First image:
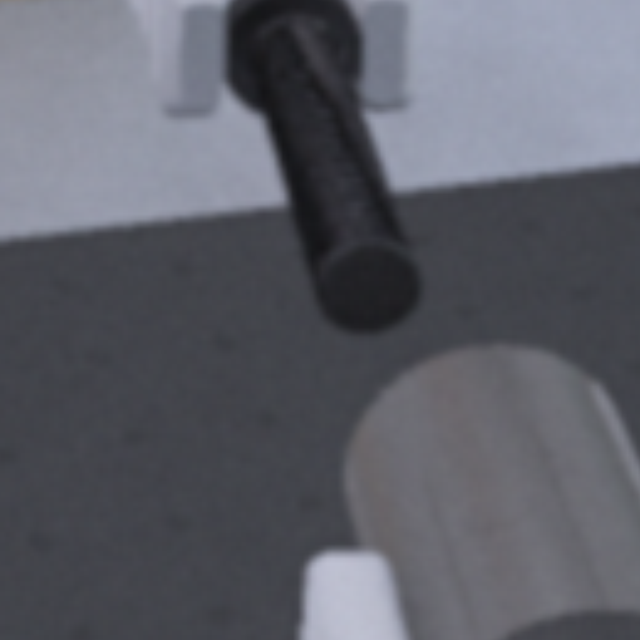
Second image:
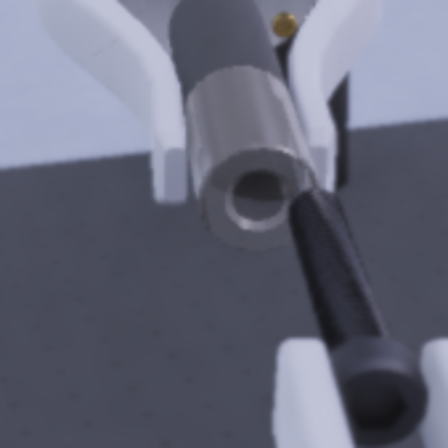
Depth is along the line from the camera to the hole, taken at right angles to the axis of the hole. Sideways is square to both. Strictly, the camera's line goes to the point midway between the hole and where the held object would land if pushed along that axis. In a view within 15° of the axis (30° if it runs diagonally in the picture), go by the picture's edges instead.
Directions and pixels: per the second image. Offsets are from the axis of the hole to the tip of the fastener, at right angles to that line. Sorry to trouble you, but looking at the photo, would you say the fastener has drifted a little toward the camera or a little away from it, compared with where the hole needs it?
toward
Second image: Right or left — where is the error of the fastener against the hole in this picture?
Right
